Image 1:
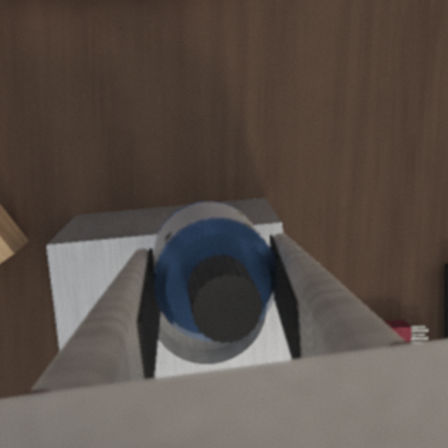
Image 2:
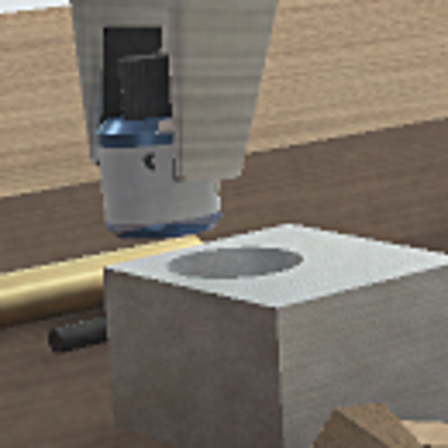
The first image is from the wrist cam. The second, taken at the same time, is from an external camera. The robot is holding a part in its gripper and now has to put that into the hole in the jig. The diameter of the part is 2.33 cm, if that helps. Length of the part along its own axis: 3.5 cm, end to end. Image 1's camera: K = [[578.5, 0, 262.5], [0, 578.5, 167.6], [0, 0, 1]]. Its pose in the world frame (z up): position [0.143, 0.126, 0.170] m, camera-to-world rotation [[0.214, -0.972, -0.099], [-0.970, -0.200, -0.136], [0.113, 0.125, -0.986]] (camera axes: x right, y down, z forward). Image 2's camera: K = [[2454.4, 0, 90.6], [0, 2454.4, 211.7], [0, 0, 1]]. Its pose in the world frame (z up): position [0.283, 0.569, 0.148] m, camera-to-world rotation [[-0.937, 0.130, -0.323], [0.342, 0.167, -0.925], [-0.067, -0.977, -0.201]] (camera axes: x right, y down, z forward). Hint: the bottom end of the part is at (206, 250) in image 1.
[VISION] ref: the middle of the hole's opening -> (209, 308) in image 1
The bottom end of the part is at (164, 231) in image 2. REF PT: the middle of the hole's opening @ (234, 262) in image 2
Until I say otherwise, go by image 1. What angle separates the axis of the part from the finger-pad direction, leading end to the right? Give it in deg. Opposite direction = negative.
-5

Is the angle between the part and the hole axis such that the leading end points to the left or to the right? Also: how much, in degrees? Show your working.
Leading end at (206, 250)
30 mm back along its center line: (223, 297)
If it were straight, that would be at (209, 297)
The difference has a component of 14.3 px to the right
At about 5.86 px/mm, that's 14.3 / 5.86 = 2.4 mm
Its tail end leans asin(2.4 / 30) = 5° that way, so its leading end points to the left
Answer: left, 5°

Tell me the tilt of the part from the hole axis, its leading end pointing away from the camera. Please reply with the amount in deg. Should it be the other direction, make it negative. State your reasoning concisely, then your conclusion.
Leading end at (206, 250)
30 mm back along its center line: (223, 297)
If it were straight, that would be at (209, 297)
The difference has a component of 1.6 px further from the camera
At about 5.61 px/mm, that's 1.6 / 5.61 = 0.3 mm
Its tail end leans asin(0.3 / 30) = 1° that way, so its leading end points nearer to the camera
Answer: -1

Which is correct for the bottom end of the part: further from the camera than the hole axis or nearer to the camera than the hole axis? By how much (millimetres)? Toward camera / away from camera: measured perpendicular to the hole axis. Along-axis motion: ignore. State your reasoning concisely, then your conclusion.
Image 1: leading end at (206, 250), hole at (209, 308)
Image 2: leading end at (164, 231), hole at (234, 262)
Let g be the gap along the axis, d the offset away from image 1's camera, and s the offset to the right in image 1
s ≈ 0.2 mm
In image 1 it looks -12.6 mm out along the axis: 0.36 g + 0.93 d = -12.6
In image 2 it looks 7.0 mm out along the axis: 0.97 g + 0.14 d + 0.18 s = 7.0
Solving: g = 9.7 mm, d = -17.3 mm
Answer: nearer, 17.3 mm
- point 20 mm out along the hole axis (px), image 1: (211, 343)
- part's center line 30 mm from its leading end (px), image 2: (149, 83)
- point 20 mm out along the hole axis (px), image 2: (229, 167)
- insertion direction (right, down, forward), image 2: [0.07, 0.98, 0.20]
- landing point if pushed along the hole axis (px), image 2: (167, 277)
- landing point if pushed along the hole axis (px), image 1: (205, 240)

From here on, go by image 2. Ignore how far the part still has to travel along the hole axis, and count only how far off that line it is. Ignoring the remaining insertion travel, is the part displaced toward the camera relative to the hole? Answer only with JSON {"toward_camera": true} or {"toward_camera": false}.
{"toward_camera": true}

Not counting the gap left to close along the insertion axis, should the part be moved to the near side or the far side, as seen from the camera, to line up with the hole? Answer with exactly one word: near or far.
far
